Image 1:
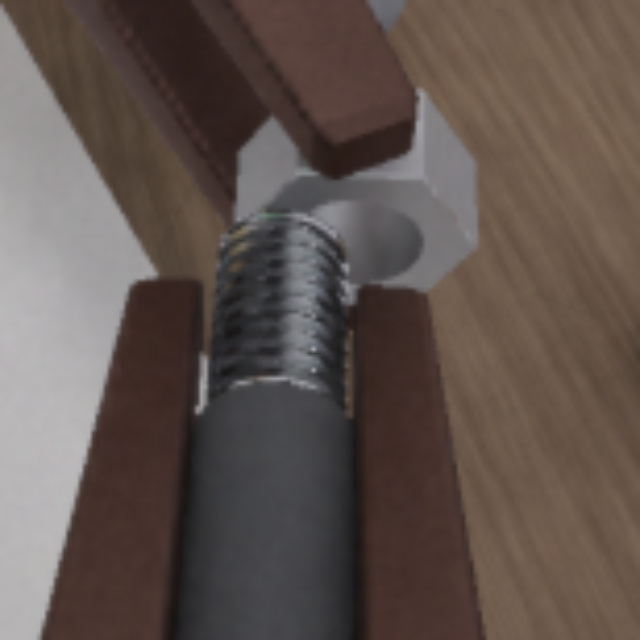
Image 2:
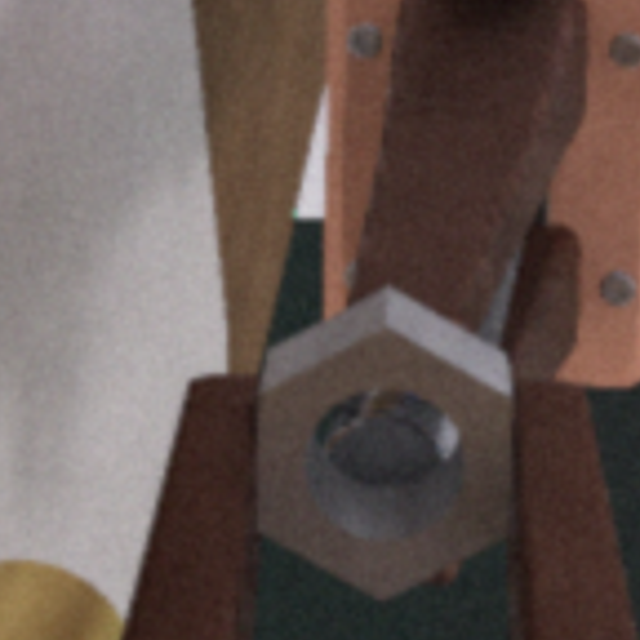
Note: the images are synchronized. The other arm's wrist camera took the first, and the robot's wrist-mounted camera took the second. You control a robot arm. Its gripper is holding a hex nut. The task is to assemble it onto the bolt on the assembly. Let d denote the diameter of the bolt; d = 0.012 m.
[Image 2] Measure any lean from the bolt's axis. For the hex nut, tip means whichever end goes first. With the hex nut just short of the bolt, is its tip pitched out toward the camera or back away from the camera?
Back away from the camera
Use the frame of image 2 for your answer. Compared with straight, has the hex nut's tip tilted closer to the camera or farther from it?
Farther from the camera.
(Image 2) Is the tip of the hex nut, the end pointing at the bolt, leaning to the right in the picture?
No
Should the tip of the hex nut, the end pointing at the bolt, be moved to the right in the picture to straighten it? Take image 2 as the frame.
Yes
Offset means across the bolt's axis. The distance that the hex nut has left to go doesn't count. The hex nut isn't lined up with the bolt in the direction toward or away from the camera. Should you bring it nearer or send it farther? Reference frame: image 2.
Farther
